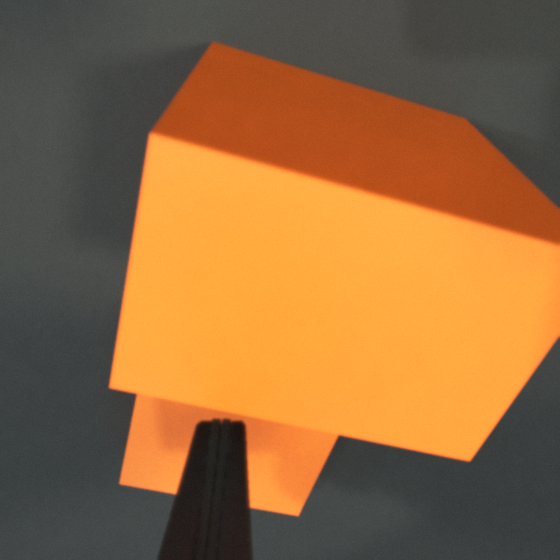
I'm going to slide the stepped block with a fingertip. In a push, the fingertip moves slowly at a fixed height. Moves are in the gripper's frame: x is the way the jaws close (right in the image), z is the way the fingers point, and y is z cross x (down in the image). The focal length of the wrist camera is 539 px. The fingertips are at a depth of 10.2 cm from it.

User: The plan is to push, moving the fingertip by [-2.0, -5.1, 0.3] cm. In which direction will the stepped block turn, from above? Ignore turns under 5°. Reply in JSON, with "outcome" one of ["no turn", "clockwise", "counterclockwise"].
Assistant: {"outcome": "clockwise"}
